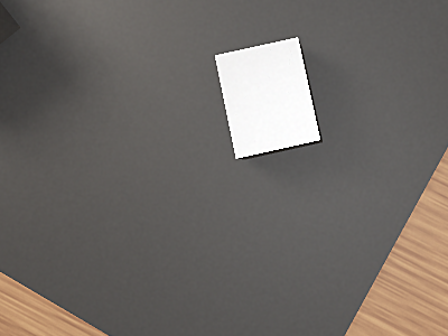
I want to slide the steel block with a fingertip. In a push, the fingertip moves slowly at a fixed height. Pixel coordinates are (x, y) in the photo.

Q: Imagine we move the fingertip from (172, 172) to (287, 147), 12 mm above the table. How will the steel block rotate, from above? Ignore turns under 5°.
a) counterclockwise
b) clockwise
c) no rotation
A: a
